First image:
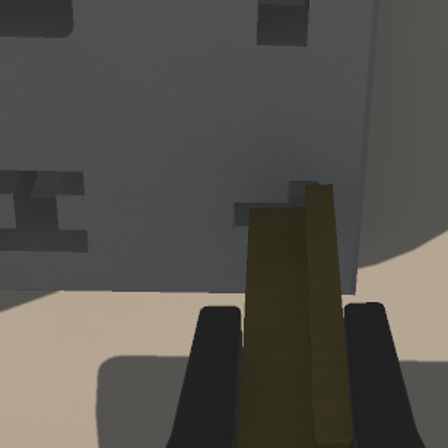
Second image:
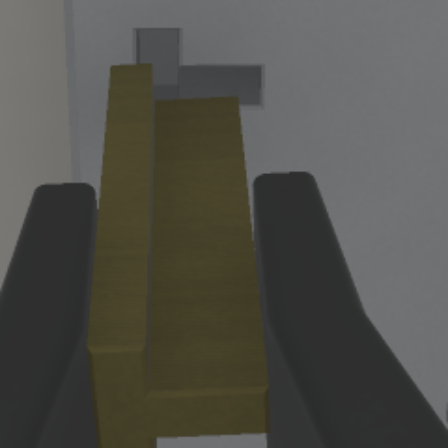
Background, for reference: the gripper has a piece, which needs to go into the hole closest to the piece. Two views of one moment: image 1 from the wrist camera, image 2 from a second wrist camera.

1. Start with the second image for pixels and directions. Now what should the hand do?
Roll the piece 3 degrees clockwise, as seen from its back end. Shift the piece 2.7 mm right and 2.1 mm towards the camera. Then guide it straight in.
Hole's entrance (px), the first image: (275, 216)
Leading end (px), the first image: (291, 217)
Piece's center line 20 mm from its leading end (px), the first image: (292, 294)
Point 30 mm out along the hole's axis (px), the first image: (274, 334)
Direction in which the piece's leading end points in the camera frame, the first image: [-0.03, -0.43, 0.90]
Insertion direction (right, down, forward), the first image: [-0.03, -0.43, 0.90]
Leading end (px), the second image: (177, 116)
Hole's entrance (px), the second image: (199, 87)
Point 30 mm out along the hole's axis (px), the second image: (205, 216)
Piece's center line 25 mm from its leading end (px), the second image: (178, 226)
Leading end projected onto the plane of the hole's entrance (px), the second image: (176, 104)
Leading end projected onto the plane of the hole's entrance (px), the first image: (290, 206)
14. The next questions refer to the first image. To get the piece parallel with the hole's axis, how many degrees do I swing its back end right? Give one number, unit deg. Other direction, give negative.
0
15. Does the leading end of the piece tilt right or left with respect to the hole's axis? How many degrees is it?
0 degrees
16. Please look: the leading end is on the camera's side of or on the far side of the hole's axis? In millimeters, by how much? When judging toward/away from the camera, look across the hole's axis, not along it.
2.1 mm to the camera's side
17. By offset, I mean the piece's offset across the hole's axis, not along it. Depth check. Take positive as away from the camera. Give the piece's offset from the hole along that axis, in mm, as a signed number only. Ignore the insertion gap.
-2.1
